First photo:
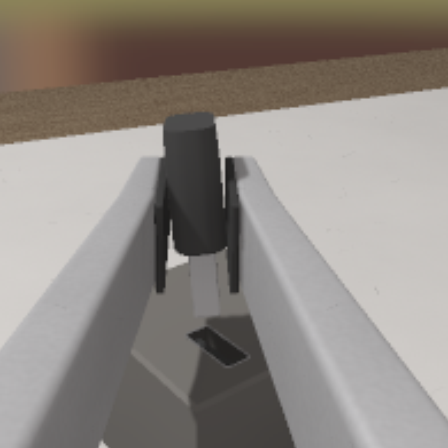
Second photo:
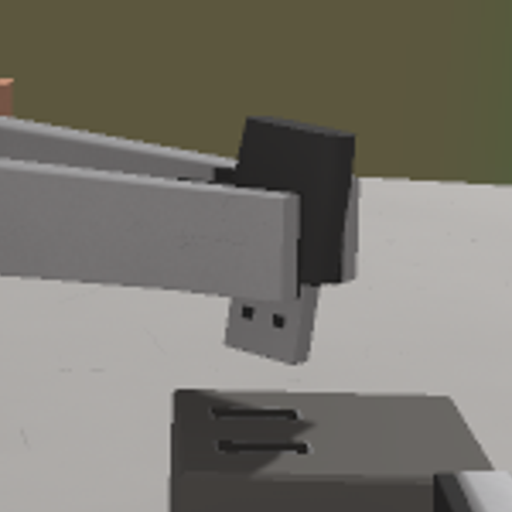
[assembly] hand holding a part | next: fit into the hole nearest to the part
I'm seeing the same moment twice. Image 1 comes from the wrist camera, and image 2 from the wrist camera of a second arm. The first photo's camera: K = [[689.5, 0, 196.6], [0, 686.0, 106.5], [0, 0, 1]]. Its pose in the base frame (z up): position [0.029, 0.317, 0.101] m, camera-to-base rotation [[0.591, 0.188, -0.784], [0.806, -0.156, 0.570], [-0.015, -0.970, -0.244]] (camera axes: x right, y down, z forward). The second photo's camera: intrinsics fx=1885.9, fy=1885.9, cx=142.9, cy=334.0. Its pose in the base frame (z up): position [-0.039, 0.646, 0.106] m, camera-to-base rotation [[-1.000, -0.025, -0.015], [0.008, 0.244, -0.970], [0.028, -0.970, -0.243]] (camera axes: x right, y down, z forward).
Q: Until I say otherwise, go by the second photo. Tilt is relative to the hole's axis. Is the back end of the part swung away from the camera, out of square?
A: Yes
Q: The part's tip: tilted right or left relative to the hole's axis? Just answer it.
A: Left
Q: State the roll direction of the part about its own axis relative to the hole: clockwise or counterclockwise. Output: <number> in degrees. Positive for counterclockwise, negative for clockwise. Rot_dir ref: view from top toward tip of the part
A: -36
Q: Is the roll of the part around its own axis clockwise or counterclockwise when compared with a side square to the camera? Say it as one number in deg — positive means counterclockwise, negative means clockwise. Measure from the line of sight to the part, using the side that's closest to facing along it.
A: -30
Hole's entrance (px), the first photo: (216, 345)
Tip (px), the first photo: (207, 301)
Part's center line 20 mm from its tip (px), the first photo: (196, 195)
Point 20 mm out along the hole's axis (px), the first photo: (215, 244)
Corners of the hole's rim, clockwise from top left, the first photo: (185, 335), (206, 326), (249, 356), (227, 367)
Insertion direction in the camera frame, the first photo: [0.02, 0.97, 0.24]
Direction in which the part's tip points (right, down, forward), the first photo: [0.09, 0.98, 0.17]
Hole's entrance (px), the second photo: (255, 414)
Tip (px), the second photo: (265, 353)
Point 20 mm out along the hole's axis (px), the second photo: (261, 279)
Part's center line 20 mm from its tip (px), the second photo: (286, 218)
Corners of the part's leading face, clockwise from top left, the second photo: (222, 345), (239, 342), (308, 362), (292, 365)
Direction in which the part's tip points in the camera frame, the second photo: [-0.14, 0.97, 0.22]
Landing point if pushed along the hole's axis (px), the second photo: (262, 412)
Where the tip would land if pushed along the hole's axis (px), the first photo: (207, 344)
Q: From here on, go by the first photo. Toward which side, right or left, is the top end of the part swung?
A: left
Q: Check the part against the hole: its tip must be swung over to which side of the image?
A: Left
